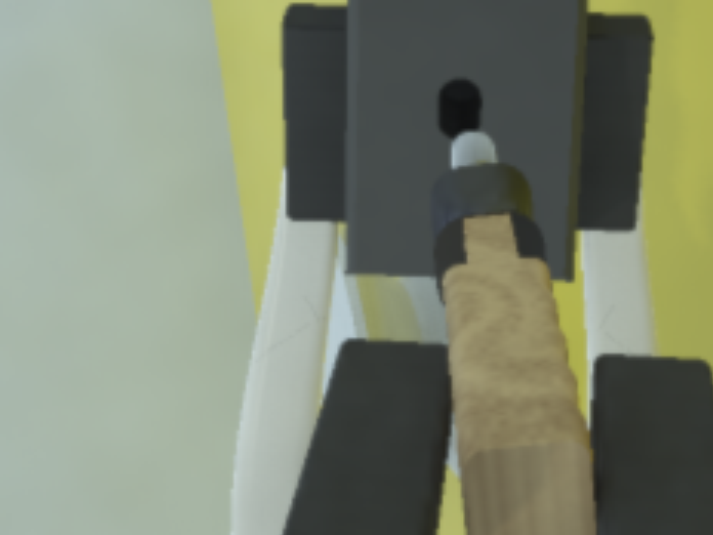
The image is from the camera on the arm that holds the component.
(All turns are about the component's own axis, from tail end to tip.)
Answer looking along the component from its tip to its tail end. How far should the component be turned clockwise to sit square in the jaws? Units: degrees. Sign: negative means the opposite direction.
-7

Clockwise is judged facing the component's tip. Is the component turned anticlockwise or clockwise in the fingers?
Clockwise

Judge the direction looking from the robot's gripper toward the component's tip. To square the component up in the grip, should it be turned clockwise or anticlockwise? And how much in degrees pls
Clockwise, 7°
